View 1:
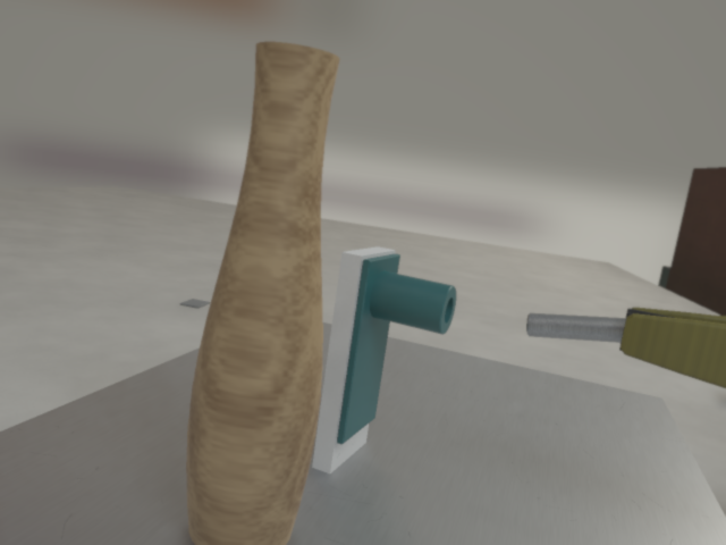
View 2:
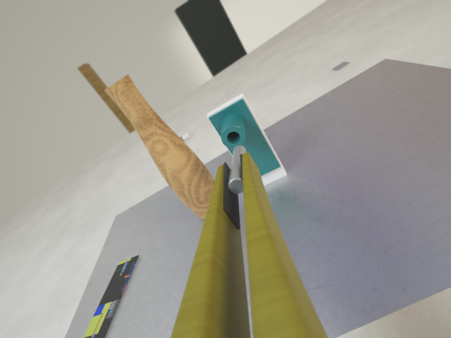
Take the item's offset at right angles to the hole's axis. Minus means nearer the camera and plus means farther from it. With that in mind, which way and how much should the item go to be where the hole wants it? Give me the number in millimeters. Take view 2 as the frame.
+2.3 mm
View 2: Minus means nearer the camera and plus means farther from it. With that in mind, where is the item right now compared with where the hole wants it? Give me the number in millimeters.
-2.3 mm
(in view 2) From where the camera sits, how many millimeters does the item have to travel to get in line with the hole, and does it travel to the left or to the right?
3.6 mm, to the left
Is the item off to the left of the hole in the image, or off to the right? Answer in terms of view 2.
It's off to the right.
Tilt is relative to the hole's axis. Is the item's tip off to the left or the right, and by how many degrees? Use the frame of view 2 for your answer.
The right, 3°
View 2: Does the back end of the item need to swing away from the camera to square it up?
Yes
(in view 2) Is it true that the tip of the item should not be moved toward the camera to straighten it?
No
